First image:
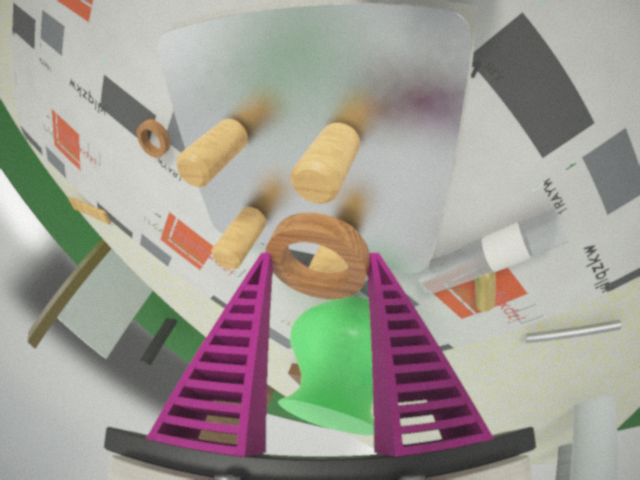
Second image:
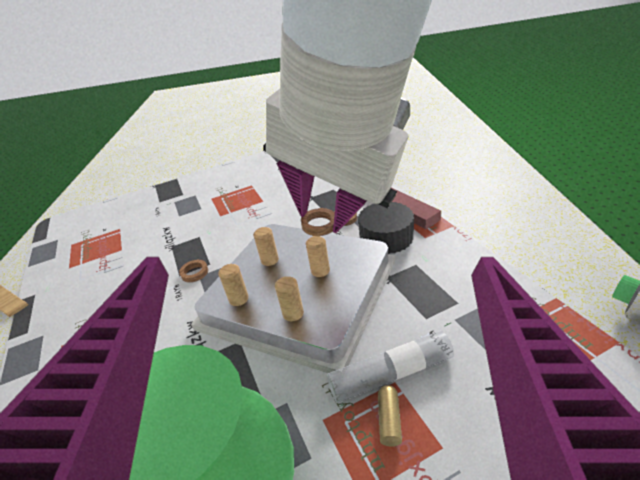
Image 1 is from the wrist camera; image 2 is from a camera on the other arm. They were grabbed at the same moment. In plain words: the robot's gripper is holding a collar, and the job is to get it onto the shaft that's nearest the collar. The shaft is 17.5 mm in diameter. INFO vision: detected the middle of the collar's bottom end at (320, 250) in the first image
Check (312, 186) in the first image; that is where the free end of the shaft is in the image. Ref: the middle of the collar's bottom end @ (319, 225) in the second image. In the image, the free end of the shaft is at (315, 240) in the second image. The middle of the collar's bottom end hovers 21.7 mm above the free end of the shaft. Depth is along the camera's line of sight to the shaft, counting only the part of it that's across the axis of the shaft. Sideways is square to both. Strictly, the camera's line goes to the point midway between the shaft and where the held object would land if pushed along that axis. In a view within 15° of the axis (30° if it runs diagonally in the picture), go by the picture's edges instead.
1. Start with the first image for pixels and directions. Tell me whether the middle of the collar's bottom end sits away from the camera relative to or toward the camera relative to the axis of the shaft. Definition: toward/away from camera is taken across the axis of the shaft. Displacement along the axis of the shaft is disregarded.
Away

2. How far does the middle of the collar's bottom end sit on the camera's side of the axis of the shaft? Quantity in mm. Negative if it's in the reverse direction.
-1.4

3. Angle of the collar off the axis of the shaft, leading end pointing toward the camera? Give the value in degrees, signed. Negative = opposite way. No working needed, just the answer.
-1

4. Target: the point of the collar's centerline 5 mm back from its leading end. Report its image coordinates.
(315, 263)

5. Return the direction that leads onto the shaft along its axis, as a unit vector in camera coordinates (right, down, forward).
[0.32, -0.68, 0.66]

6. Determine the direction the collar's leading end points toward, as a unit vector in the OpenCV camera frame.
[0.26, -0.69, 0.67]

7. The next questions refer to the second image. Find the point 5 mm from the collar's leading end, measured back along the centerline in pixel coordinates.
(318, 220)

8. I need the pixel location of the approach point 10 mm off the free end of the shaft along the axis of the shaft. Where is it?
(313, 231)

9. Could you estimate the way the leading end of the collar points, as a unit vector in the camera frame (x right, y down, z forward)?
[0.07, 0.78, 0.62]

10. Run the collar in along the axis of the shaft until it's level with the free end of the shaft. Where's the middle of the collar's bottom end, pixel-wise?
(322, 246)

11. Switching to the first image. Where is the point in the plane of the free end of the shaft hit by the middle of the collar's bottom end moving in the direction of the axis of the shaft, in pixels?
(341, 205)
